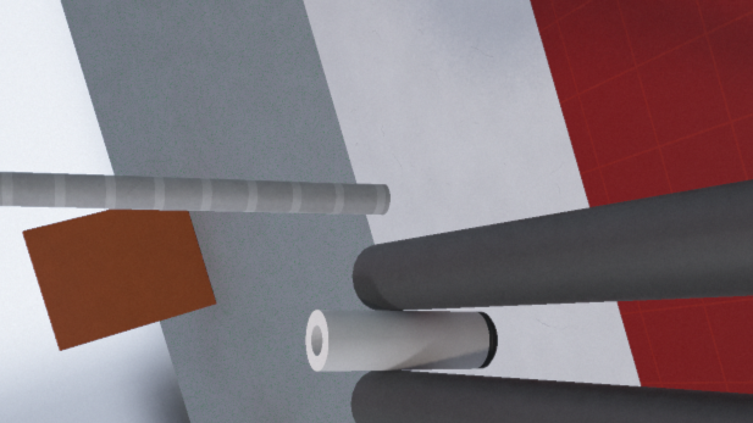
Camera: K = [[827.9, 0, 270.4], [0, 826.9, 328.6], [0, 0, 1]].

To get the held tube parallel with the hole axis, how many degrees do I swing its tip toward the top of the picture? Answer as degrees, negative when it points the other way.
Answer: -1

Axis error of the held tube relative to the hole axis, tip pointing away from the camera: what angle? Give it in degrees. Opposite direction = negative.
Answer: -1

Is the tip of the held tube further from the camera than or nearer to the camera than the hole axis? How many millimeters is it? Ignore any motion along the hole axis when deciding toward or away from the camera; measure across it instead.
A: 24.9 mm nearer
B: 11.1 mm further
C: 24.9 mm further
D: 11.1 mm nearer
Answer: A

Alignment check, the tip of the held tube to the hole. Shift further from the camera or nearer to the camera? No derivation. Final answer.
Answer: Further

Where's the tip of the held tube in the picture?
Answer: [383, 199]

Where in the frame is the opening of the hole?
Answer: [316, 340]

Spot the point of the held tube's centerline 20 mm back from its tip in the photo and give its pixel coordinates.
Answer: [248, 195]

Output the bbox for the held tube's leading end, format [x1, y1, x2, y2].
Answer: [377, 184, 390, 214]

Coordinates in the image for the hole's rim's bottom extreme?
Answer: [316, 356]

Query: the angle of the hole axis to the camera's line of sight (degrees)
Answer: 68

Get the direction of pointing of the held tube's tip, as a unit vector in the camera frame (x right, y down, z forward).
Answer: [0.95, -0.02, 0.30]

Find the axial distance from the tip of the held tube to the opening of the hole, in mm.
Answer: 0.2

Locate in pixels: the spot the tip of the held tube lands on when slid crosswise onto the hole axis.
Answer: [315, 340]

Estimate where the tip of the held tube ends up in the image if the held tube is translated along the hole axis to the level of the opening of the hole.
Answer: [385, 199]

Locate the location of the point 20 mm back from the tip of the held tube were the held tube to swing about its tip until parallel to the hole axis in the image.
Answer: [249, 191]

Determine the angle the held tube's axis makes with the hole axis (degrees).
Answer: 2
